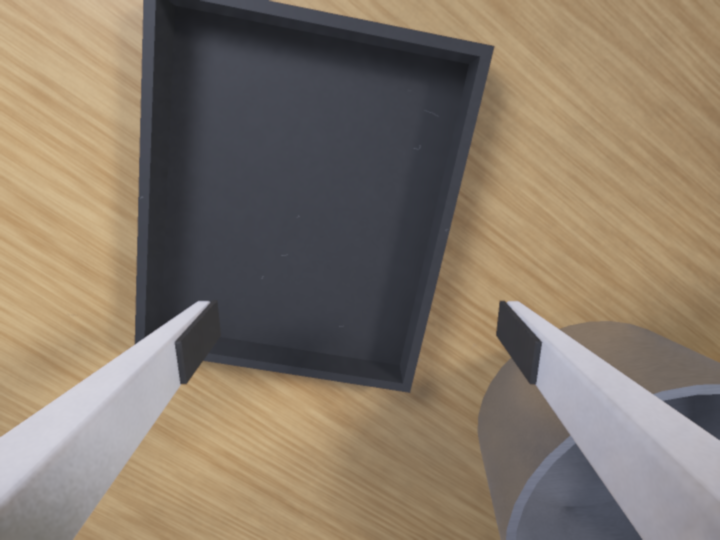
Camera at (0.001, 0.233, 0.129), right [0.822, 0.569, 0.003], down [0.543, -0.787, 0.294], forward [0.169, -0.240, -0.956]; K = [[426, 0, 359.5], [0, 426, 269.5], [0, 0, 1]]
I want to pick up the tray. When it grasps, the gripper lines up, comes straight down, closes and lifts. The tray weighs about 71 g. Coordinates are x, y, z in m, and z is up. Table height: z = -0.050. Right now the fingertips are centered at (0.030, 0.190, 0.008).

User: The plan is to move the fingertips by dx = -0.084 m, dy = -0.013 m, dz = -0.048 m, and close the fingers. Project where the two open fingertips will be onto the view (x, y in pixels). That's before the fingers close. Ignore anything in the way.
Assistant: (52, 179) and (271, 179)

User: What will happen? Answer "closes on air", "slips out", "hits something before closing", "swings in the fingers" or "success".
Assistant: success

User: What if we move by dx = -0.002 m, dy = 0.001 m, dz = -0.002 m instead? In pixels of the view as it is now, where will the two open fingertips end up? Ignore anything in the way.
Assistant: (217, 308) and (491, 308)

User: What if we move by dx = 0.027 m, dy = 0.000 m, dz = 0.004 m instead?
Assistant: (291, 367) and (566, 367)
